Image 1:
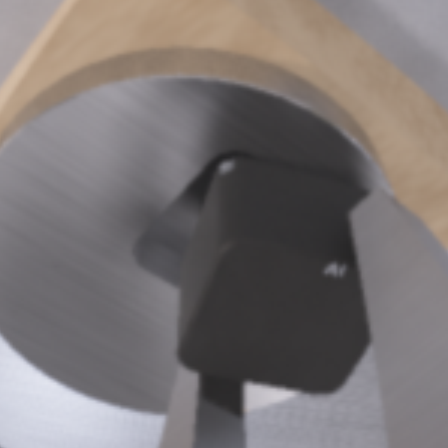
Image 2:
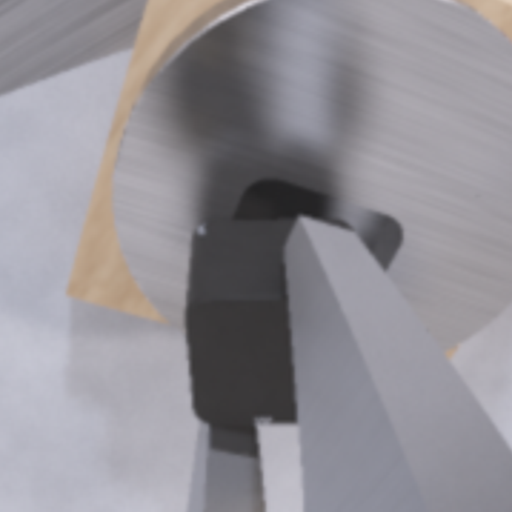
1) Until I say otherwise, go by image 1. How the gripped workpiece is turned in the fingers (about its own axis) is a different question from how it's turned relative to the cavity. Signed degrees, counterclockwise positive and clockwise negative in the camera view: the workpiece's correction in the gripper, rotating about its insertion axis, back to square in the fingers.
-21°
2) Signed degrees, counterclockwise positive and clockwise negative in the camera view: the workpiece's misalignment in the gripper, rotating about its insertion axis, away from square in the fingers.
21°
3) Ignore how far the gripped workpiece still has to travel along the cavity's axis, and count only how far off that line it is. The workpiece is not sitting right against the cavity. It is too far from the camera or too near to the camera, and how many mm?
Too near to the camera, by 1.4 mm.
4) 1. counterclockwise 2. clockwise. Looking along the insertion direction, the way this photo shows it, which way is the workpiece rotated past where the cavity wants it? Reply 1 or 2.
1
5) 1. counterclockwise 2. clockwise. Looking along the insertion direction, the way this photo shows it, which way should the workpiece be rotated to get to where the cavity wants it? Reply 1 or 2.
2
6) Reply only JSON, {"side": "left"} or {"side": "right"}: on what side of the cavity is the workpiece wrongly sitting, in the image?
{"side": "right"}
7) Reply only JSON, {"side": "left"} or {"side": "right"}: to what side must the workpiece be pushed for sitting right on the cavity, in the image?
{"side": "left"}
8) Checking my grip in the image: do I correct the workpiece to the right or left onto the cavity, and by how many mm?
Left, 7.0 mm
